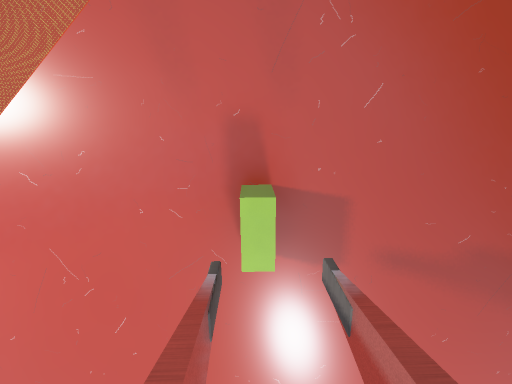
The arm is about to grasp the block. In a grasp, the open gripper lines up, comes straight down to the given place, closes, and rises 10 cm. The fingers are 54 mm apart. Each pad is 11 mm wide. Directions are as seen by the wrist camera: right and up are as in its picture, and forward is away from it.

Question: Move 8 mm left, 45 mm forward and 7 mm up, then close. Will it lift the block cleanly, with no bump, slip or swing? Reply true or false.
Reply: true
